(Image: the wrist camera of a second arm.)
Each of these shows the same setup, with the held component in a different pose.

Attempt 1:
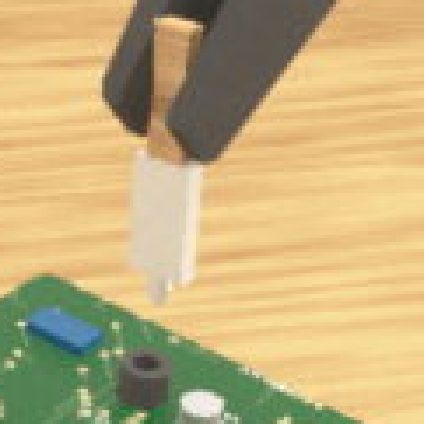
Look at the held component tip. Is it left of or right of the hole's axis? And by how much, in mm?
0.5 mm right
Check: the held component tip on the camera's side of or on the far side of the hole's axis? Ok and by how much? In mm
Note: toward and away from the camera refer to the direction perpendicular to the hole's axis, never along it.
0.9 mm to the camera's side
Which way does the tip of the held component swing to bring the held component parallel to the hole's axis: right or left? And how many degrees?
3° left
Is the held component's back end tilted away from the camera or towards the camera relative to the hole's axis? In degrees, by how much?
8° away
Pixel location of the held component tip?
[158, 303]
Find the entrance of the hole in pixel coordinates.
[146, 362]

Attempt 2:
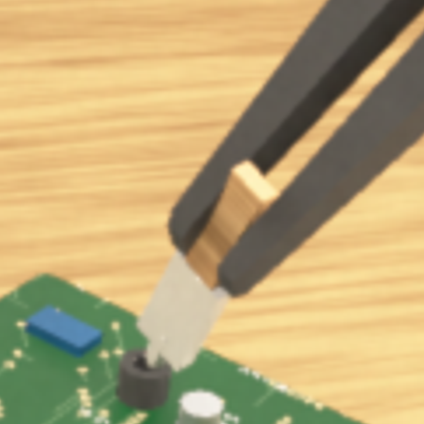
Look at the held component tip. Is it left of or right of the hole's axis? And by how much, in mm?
1.0 mm right
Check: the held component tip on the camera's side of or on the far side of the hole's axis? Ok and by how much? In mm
0.4 mm to the camera's side
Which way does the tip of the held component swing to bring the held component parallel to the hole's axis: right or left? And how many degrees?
14° right
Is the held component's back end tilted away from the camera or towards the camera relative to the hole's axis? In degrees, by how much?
17° towards
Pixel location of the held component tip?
[153, 362]
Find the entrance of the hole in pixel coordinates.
[146, 362]

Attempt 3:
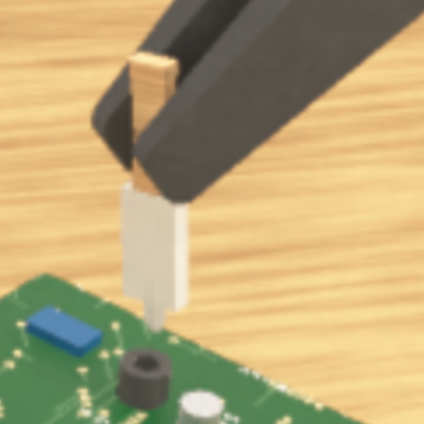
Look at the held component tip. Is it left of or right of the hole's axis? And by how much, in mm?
0.6 mm right
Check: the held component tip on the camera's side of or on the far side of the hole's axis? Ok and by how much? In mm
1.1 mm to the far side
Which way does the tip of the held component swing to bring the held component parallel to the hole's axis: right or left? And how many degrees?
7° left
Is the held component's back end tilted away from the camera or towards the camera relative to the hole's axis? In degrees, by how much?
5° away
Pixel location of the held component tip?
[155, 328]
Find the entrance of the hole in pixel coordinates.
[146, 362]

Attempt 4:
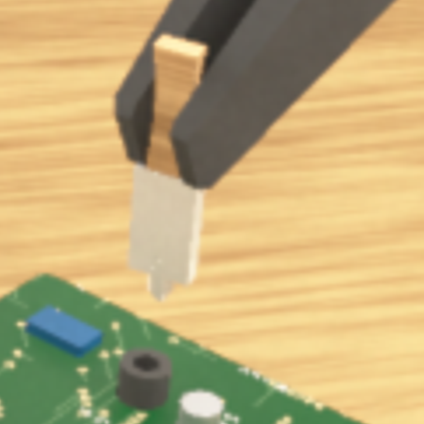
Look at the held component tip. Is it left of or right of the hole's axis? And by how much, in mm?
0.6 mm right
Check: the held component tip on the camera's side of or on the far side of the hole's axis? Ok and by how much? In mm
1.1 mm to the far side
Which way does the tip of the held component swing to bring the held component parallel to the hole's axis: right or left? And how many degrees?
3° left
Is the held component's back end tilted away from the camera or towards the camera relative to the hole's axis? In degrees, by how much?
5° towards
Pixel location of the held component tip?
[159, 297]
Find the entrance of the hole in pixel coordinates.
[146, 362]

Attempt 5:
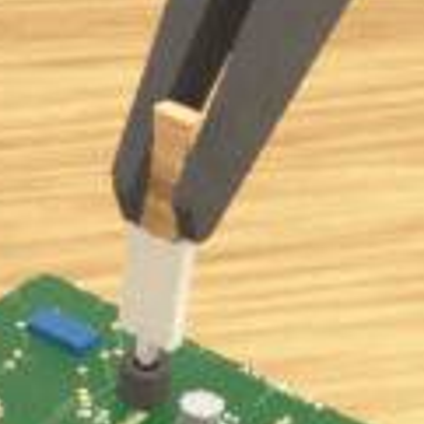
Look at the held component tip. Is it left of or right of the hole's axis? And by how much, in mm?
0.1 mm left
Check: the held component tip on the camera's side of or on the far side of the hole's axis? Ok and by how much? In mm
0.2 mm to the far side
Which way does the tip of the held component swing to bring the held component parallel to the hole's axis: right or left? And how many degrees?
0°
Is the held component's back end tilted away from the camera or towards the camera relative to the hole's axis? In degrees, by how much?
0°
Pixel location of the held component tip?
[145, 361]
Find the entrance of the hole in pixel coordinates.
[146, 362]

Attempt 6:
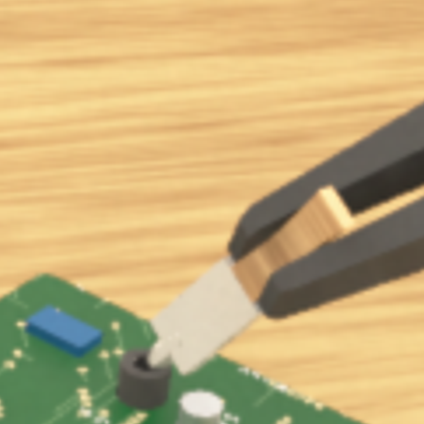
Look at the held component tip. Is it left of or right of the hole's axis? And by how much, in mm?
1.0 mm right
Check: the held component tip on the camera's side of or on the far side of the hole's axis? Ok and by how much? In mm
0.5 mm to the camera's side
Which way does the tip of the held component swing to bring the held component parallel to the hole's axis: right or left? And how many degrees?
31° right
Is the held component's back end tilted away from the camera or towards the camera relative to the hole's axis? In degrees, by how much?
13° towards
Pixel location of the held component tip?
[153, 362]
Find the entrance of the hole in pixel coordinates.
[146, 362]

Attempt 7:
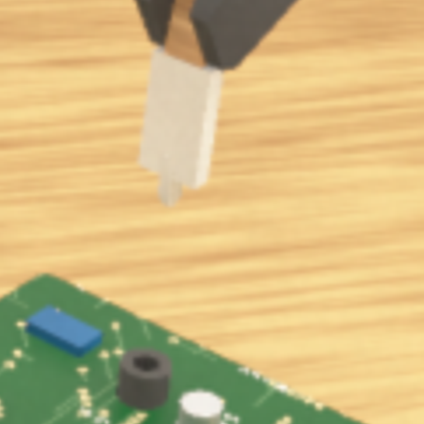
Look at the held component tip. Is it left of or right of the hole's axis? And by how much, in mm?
0.0 mm
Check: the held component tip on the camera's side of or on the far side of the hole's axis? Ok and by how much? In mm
0.0 mm
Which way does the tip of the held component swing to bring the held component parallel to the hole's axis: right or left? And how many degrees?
0°
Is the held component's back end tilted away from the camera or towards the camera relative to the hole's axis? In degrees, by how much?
0°
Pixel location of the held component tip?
[168, 203]
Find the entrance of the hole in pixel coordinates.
[146, 362]

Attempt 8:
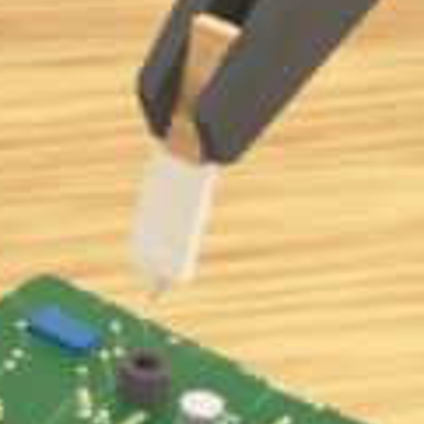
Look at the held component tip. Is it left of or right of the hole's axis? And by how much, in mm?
0.6 mm left
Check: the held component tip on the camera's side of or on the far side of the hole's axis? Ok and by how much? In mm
1.0 mm to the camera's side
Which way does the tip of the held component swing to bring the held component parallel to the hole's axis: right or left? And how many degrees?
5° right
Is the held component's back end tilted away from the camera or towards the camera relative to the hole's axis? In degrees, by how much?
7° away
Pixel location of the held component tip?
[150, 298]
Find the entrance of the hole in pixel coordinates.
[146, 362]
